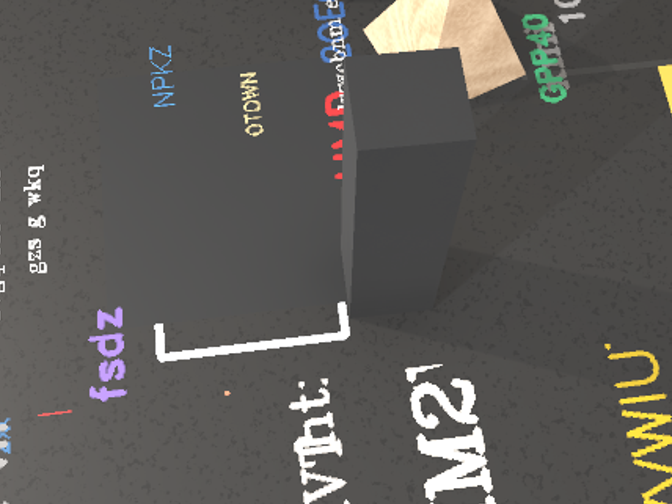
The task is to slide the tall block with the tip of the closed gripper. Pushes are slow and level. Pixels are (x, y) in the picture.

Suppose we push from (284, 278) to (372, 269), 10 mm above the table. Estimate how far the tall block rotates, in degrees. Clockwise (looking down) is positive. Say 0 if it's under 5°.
0

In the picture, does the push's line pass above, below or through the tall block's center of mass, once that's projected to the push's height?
Through it
